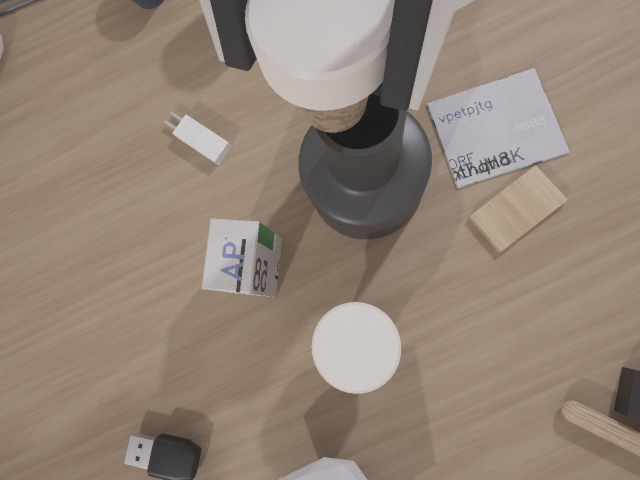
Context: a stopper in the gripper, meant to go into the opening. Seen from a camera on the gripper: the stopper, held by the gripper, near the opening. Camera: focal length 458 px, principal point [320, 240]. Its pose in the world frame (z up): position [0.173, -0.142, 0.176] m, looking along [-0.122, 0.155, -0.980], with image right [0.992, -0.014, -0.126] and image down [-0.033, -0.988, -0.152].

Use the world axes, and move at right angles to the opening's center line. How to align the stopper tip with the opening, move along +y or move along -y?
-y
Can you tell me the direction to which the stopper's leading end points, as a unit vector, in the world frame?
[-0.03, -0.05, -1.00]
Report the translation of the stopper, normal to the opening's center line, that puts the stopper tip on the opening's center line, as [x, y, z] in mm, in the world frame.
[6.9, -1.5, 0.0]
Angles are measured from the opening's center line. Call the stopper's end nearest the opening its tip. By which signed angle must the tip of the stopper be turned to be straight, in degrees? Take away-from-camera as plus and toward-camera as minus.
+2.7°
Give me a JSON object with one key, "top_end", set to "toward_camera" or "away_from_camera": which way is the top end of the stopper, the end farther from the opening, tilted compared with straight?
{"top_end": "away_from_camera"}
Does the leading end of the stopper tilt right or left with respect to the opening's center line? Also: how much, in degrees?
left, 1.9 degrees
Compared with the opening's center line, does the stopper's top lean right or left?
right
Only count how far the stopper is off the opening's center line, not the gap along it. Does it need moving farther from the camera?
No.
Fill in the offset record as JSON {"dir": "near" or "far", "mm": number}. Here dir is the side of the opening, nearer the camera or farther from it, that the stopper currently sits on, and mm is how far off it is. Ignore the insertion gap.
{"dir": "far", "mm": 2}
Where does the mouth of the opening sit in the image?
[359, 111]
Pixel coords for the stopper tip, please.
[334, 102]
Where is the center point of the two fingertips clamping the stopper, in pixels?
[325, 63]
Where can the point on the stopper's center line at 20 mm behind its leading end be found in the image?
[328, 61]
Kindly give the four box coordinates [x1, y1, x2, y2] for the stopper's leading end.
[302, 73, 366, 132]
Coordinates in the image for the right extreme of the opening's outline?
[398, 103]
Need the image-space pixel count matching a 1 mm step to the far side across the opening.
3.2
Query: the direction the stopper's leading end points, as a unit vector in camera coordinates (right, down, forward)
[0.10, 0.20, 0.97]
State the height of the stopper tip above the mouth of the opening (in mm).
4 mm
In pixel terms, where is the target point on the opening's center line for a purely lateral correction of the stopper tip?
[358, 105]
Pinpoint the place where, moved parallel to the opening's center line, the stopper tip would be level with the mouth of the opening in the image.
[335, 108]
